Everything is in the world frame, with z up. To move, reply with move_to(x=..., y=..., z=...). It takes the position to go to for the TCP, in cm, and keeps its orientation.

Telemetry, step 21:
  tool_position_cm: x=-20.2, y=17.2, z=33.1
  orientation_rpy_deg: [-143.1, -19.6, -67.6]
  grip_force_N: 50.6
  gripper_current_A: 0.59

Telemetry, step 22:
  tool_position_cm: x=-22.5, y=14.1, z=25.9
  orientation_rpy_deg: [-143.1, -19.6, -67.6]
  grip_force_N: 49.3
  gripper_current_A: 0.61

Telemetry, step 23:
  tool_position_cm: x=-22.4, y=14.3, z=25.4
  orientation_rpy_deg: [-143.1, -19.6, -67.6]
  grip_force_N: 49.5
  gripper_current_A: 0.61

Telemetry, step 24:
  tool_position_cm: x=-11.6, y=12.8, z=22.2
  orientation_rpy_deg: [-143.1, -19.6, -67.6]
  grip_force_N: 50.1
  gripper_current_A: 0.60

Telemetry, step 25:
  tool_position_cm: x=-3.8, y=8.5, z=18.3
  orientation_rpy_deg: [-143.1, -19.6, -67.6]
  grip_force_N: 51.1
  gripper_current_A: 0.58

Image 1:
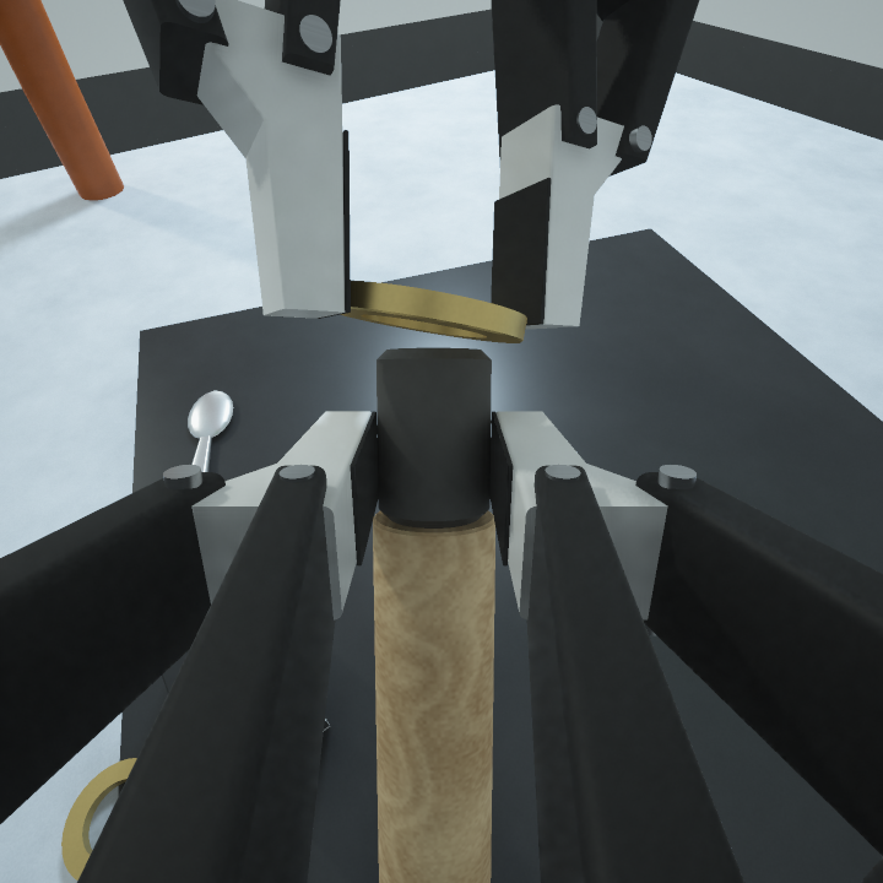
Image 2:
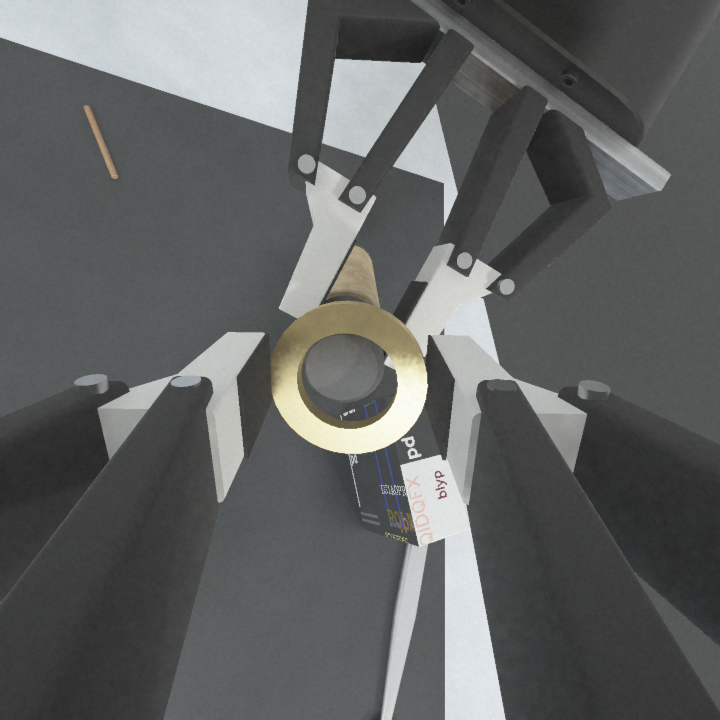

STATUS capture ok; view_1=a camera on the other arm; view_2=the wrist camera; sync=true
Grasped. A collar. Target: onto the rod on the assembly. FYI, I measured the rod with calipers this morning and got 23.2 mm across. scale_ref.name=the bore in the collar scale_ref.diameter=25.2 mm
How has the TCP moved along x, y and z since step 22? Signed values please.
x=18.7, y=-5.6, z=-7.6
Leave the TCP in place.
move_to(x=-3.8, y=8.5, z=18.3)
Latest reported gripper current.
0.58 A
